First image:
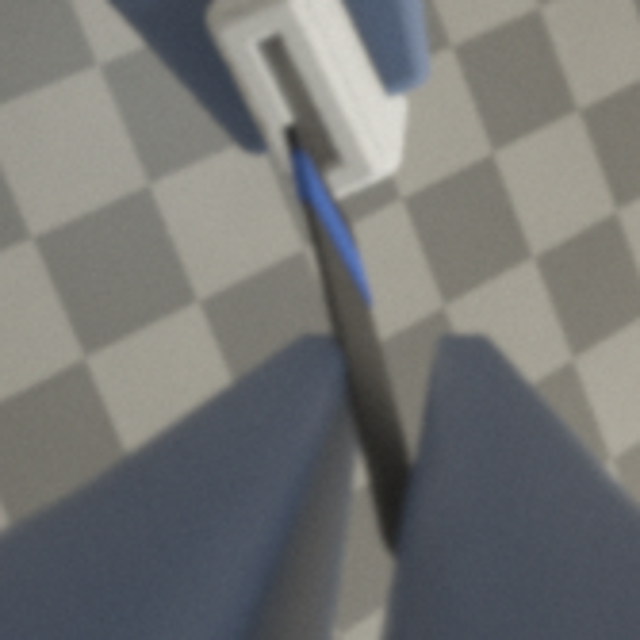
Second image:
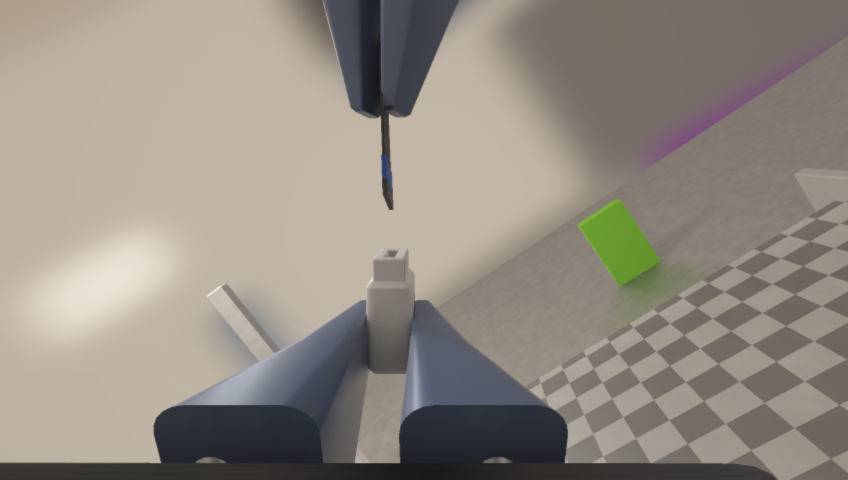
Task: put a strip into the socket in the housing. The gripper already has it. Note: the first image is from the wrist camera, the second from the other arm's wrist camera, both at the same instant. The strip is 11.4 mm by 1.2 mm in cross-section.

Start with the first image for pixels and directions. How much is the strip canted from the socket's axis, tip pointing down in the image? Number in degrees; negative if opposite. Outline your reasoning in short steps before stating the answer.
Tip at [317, 178]
30 mm back along its center line: [383, 439]
If it were straight, that would be at [279, 313]
The difference has a component of 141.4 px down in the image
At about 15.03 px/mm, that's 141.4 / 15.03 = 9.4 mm
Its back end leans asin(9.4 / 30) = 18° that way, so its tip points up in the image
=> -18
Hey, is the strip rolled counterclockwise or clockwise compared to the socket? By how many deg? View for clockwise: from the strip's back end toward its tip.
clockwise, 2 degrees
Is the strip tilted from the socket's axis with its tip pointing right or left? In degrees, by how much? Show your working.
Tip at [317, 178]
30 mm back along its center line: [383, 439]
If it were straight, that would be at [279, 313]
The difference has a component of 97.4 px right
At about 16.13 px/mm, that's 97.4 / 16.13 = 6.0 mm
Its back end leans asin(6.0 / 30) = 12° that way, so its tip points left
=> left, 12 degrees
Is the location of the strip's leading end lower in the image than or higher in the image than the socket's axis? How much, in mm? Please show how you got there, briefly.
Tip at [317, 178], socket at [298, 104]
Gap along the axis ≈ 11.9 mm
Pushed straight in, it lands at [328, 140]
Its miss has a component of 35.5 px down in the image
Scale that way ≈ 11.62 px/mm
Offset = 35.5 / 11.62 = 3.1 mm
=> lower, 3.1 mm
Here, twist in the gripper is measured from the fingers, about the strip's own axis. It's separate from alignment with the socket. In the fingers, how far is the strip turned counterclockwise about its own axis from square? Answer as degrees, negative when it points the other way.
19
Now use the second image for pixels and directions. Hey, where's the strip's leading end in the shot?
[388, 202]
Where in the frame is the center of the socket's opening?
[391, 253]
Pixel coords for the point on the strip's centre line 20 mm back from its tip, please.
[385, 128]
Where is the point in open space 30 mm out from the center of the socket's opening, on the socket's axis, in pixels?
[389, 123]
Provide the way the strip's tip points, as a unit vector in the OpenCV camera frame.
[0.06, 0.96, -0.26]
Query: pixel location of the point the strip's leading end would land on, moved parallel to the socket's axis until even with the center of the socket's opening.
[389, 251]
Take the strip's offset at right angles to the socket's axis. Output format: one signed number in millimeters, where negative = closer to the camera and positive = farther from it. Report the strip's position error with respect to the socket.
3.8
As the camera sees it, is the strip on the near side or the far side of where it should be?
the far side
